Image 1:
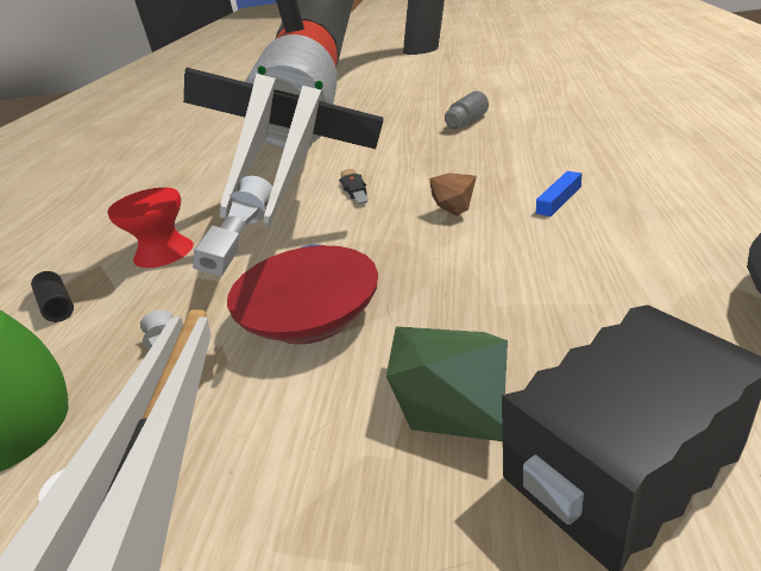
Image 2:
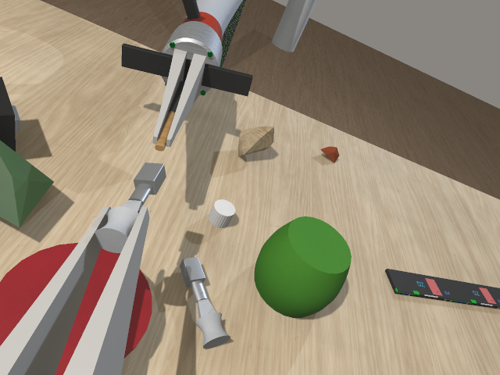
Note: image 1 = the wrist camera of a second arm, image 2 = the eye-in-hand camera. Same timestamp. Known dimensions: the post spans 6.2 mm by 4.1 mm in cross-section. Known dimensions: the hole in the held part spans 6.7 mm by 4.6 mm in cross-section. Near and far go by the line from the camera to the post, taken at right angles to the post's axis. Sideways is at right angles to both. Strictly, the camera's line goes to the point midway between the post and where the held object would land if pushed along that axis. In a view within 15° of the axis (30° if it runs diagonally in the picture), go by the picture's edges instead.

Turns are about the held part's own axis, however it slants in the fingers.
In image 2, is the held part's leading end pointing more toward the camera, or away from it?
Away
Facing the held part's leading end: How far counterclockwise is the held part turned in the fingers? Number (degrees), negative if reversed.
0
